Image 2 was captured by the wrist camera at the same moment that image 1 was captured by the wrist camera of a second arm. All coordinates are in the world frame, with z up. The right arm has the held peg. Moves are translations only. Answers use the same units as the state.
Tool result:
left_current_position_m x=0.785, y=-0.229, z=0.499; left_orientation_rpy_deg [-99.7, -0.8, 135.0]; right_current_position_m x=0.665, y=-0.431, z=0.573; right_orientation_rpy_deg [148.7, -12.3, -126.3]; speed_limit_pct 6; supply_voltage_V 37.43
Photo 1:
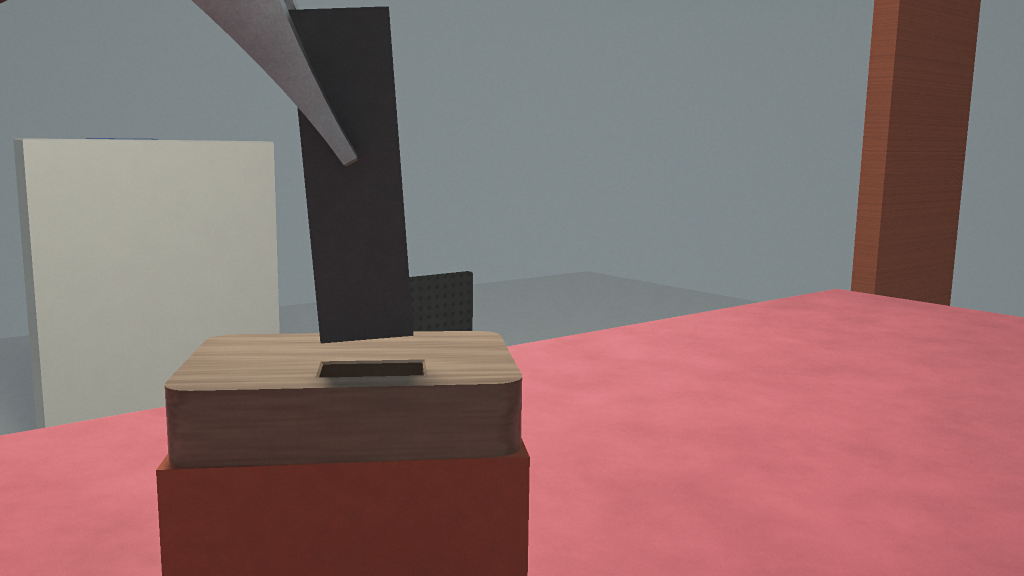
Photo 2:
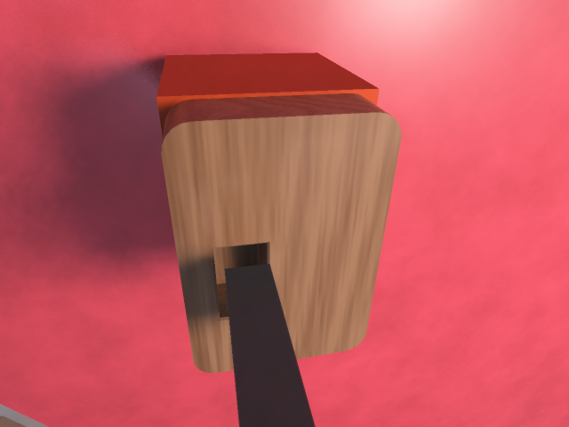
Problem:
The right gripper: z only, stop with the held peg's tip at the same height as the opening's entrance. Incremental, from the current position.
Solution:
x=0.000, y=0.000, z=-0.013
